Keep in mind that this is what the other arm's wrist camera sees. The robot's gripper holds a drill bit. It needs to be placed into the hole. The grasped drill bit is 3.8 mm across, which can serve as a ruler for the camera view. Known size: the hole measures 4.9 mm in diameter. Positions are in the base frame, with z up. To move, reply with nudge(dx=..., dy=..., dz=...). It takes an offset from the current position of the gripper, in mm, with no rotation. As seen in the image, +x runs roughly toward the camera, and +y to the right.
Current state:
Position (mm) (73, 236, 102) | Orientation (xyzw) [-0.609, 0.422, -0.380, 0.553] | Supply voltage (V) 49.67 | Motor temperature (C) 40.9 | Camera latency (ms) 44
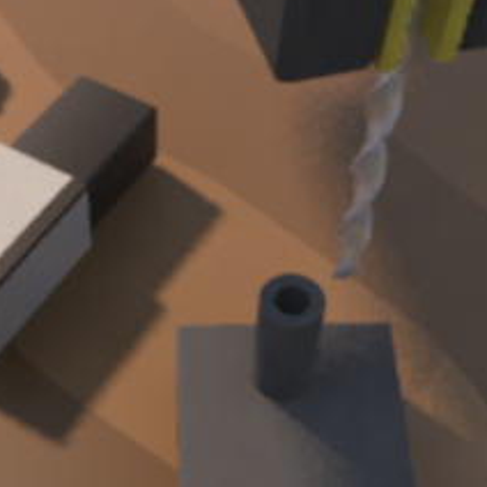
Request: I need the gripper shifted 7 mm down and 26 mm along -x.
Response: nudge(dx=-26, dy=0, dz=-7)
